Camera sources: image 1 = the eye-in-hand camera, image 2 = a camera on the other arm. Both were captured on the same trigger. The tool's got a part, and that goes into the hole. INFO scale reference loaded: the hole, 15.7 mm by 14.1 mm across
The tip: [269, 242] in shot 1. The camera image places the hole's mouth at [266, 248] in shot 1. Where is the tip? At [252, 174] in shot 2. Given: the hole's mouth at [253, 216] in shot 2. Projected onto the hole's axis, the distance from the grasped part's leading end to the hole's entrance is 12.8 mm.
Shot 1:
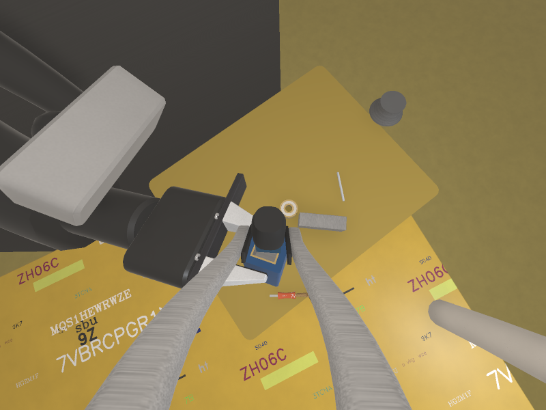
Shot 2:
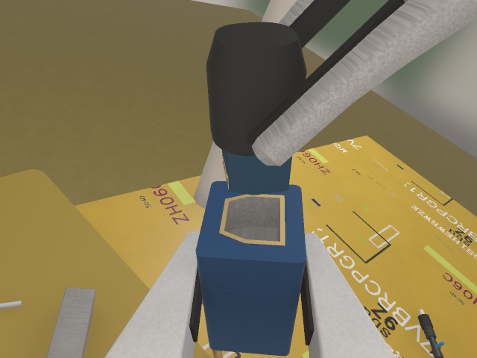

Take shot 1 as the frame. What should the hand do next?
Twist the part 16 degrees clockwise, as seen from its rear end. Shift the part 1.8 mm left. Then guide it straight in.
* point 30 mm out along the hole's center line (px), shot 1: [265, 231]
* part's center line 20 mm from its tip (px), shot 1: [268, 229]
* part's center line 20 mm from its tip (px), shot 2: [254, 99]
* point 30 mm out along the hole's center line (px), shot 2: [255, 115]
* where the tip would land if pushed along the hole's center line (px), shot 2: [252, 212]
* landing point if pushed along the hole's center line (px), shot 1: [269, 249]
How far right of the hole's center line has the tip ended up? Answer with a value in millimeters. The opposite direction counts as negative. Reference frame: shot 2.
-0.3
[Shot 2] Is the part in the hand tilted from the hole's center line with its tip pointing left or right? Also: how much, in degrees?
0 degrees
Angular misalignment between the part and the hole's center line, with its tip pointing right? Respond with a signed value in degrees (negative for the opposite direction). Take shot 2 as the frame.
0
